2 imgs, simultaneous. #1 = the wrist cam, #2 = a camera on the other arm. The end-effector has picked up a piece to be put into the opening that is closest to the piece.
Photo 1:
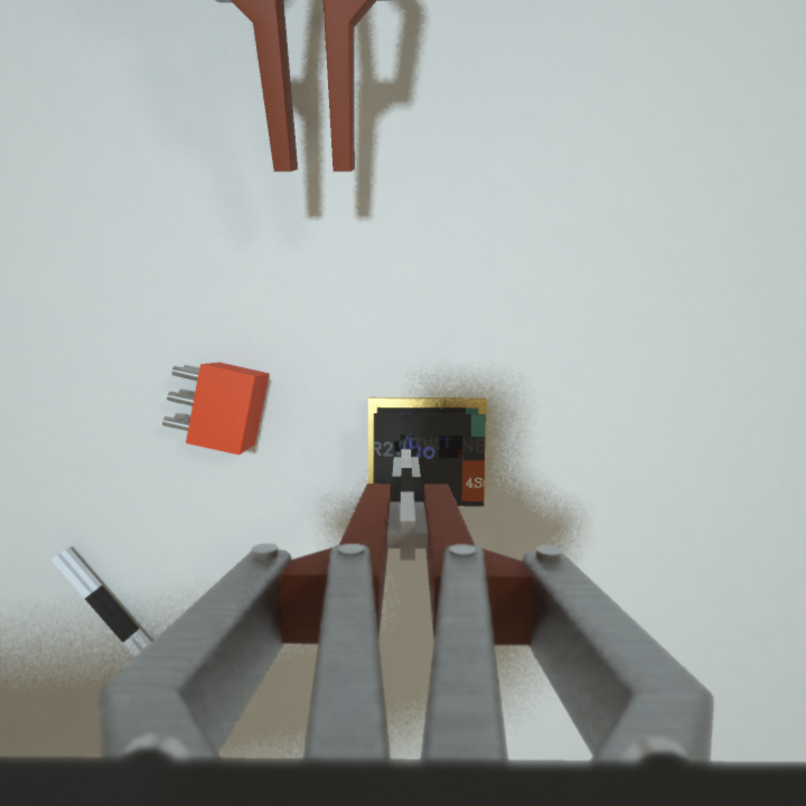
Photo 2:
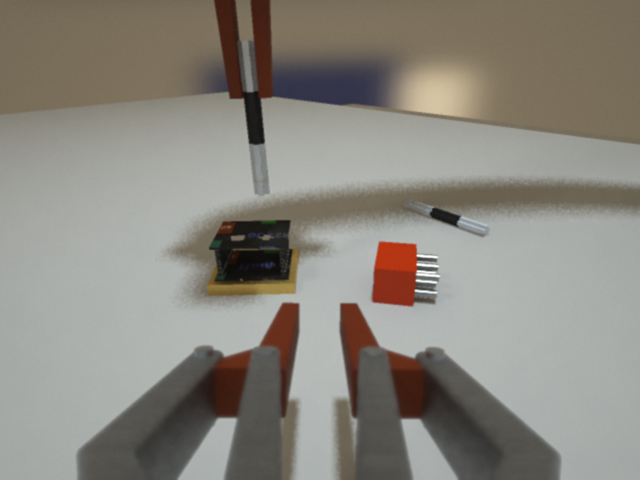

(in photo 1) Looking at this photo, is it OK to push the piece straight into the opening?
Yes. It's lined up and straight, so guide it straight in.

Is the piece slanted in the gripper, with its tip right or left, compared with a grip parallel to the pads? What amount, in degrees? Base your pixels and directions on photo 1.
left, 1°
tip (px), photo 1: [405, 461]
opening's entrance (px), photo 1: [406, 447]
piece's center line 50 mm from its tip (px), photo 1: [406, 497]
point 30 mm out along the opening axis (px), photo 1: [405, 461]
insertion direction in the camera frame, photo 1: [0.00, -0.09, 1.00]
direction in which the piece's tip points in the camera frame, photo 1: [-0.01, -0.09, 1.00]
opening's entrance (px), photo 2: [266, 236]
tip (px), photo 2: [262, 193]
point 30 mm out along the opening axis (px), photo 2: [262, 193]
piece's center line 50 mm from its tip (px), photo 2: [253, 110]
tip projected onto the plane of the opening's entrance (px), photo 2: [266, 236]
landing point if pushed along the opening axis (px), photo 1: [406, 447]
